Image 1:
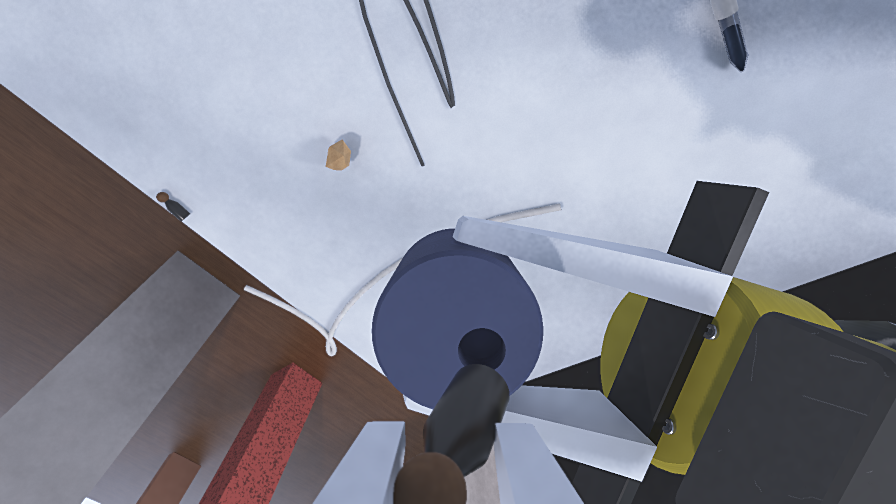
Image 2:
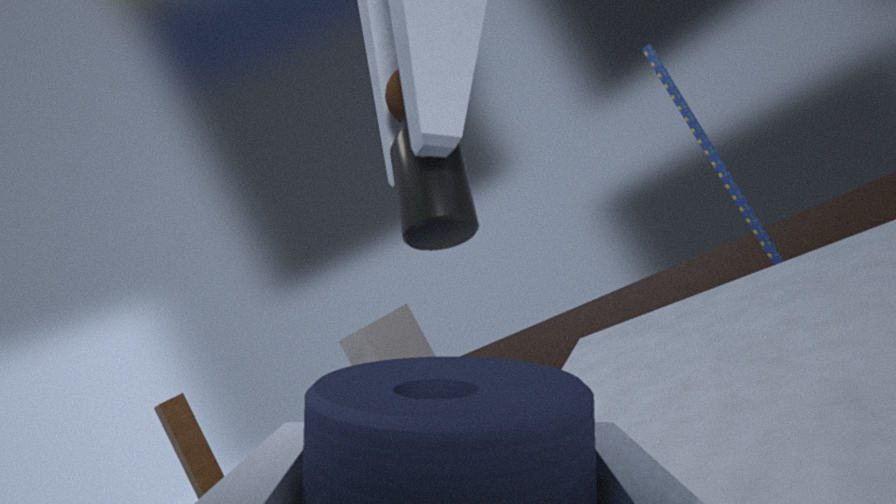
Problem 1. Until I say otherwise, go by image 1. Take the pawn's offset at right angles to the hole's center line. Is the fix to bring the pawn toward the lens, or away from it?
Away from the lens, 2 mm.
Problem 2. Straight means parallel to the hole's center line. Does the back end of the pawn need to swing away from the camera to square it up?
No
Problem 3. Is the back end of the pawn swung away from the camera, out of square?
Yes
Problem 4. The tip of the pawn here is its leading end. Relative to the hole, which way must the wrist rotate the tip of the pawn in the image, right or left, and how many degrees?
Left, 20 degrees
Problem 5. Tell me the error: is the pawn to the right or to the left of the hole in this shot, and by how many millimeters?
To the left, 2 millimeters
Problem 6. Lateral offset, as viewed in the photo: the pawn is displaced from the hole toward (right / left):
Left
